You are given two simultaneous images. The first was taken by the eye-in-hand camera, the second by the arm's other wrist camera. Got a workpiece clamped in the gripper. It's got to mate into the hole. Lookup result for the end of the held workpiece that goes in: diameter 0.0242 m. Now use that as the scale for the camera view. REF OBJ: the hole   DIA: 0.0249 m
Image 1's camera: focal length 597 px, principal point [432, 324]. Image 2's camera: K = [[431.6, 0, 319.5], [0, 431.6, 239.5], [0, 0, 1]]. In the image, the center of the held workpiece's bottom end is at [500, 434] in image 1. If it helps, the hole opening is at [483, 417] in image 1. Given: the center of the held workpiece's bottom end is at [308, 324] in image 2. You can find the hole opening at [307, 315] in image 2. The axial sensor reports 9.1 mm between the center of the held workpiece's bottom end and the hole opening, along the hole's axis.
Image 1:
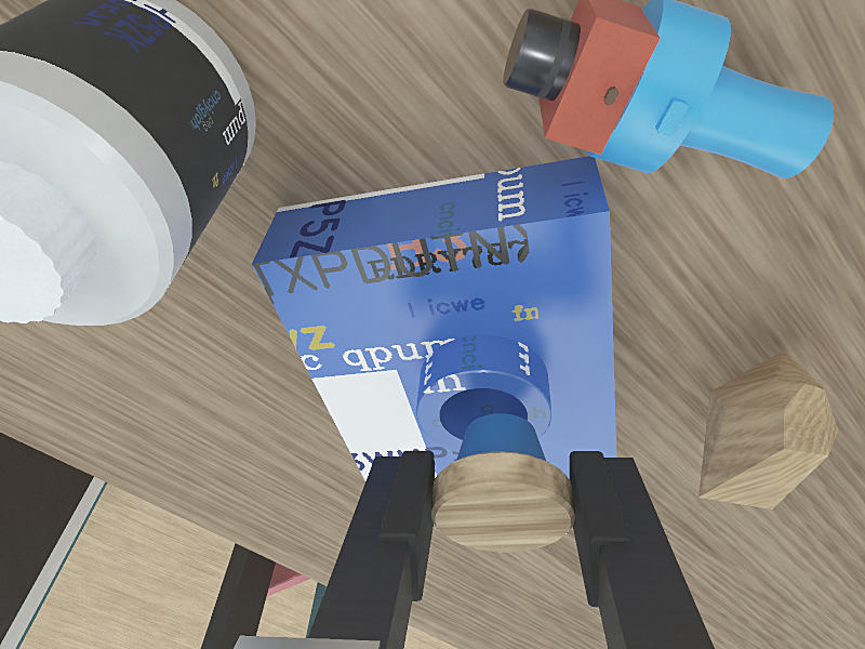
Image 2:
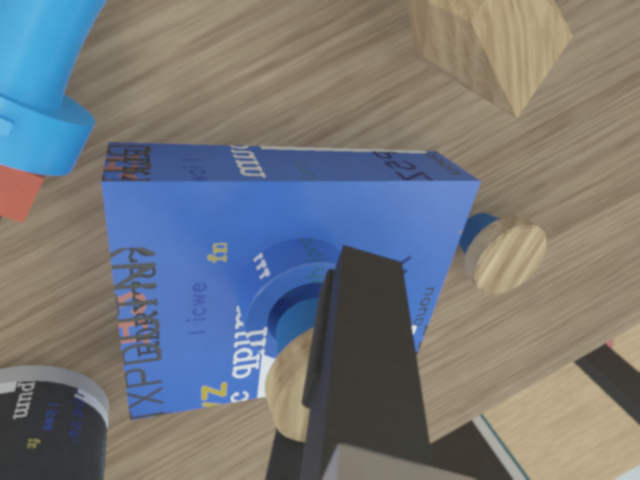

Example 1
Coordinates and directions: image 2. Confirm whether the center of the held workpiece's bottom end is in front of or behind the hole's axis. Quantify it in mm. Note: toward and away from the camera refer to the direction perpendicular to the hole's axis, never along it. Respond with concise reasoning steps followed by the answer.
Image 2: leading end at [308, 324], hole at [307, 315]
Image 1: leading end at [500, 434], hole at [483, 417]
Let g be the gap along the axis, d the offset away from image 2's camera, and s the offset to the right in image 2
s ≈ -0.9 mm
In image 2 it looks 2.2 mm out along the axis: 0.72 g + 0.69 d = 2.2
In image 1 it looks 4.6 mm across the axis (right is positive): -0.82 d + 0.57 s = 4.6
Solving: g = 9.0 mm, d = -6.2 mm
=> In front, 6.2 mm
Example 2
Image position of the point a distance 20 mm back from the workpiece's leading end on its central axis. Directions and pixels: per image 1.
[501, 503]
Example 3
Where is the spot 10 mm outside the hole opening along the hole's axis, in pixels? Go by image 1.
[483, 446]
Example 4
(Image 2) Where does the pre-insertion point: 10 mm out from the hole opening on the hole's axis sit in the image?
[318, 339]
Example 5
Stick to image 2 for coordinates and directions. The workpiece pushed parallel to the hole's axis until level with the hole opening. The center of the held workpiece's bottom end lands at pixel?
[298, 303]
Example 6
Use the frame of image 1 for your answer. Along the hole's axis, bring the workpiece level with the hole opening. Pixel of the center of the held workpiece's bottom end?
[500, 407]
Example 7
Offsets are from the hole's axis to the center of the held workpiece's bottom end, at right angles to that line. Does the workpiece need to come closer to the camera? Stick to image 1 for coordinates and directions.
No.
